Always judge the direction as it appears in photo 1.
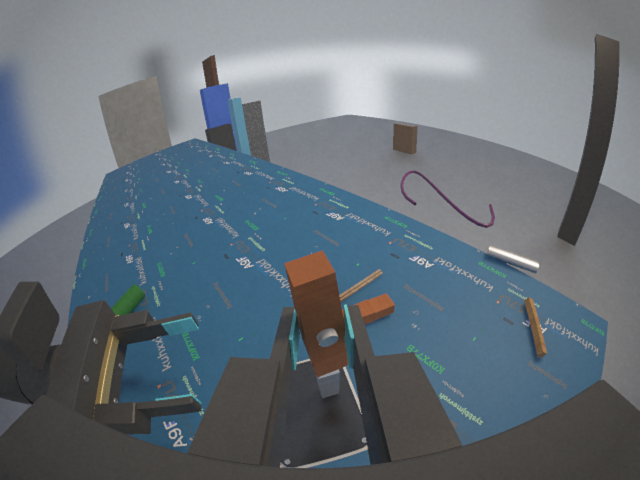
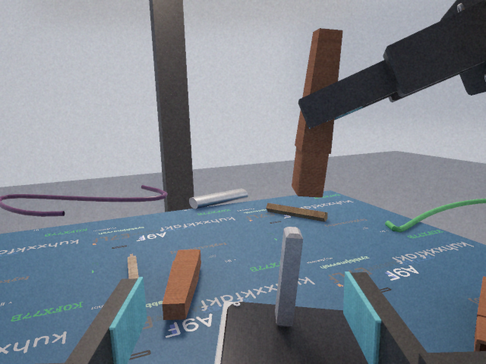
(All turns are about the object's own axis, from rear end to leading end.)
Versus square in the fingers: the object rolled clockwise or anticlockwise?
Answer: anticlockwise
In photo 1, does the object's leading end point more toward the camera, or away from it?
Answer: away
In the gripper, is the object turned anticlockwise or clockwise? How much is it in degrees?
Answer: anticlockwise, 20°
